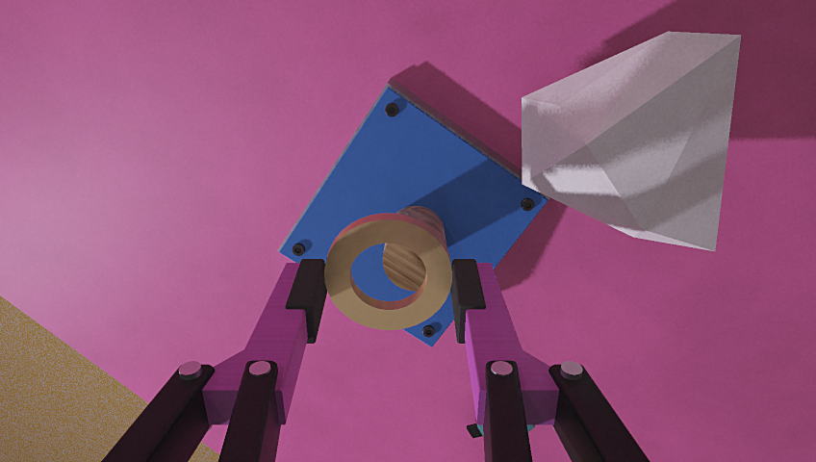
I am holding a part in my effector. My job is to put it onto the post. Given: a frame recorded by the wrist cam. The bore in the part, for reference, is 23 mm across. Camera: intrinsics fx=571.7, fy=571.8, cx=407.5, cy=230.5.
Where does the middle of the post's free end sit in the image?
x=415, y=260
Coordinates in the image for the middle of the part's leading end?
x=388, y=269
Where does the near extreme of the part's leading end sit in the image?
x=391, y=212
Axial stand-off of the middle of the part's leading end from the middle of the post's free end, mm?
10.7 mm
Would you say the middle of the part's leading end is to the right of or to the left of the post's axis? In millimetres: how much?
8.2 mm left
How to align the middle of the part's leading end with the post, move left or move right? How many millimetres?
8.2 mm right
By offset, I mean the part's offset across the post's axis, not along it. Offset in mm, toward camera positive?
0.7 mm
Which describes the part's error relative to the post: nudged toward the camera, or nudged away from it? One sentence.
It's nudged toward the camera.
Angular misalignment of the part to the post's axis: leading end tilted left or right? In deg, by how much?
1° left
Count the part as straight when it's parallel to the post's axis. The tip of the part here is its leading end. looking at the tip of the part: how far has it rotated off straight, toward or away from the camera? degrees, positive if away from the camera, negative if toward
-8°
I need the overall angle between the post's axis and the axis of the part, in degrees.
8
